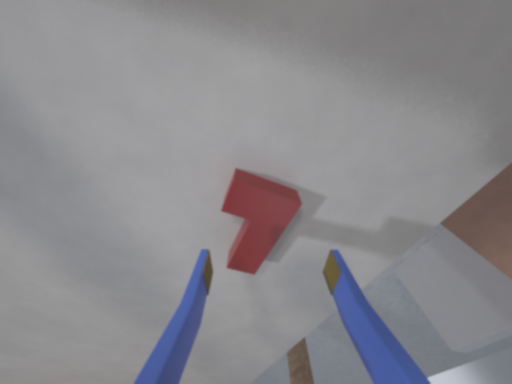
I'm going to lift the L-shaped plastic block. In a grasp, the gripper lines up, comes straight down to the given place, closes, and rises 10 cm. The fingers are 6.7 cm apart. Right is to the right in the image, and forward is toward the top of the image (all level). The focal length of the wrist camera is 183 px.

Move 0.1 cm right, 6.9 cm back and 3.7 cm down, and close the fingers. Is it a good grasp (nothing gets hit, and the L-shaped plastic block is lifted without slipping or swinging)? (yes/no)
no
